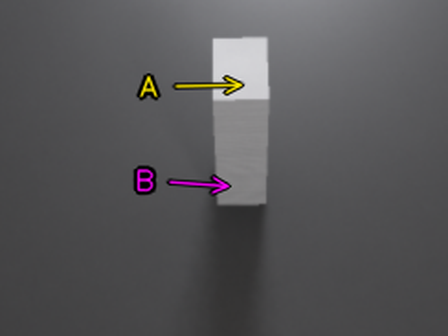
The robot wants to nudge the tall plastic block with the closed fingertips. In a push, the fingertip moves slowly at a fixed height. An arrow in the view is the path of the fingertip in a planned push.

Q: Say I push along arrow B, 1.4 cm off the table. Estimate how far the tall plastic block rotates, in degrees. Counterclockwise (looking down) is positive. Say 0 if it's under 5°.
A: 18
